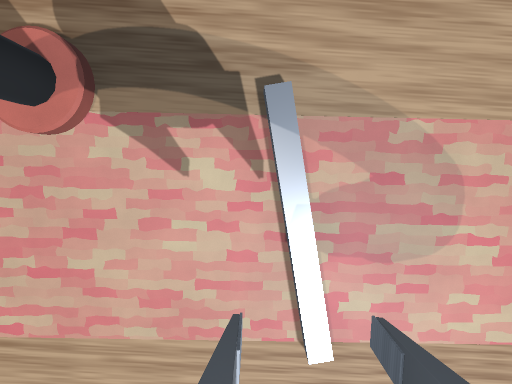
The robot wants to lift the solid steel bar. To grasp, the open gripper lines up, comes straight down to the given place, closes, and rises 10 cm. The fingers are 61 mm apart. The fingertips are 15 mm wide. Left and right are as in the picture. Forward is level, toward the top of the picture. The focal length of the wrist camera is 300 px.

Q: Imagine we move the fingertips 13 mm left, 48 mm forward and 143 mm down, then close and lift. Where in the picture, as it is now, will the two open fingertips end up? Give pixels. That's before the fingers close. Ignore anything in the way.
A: [233, 195] and [299, 196]

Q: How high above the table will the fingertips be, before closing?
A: 7 mm

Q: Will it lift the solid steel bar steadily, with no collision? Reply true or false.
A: false
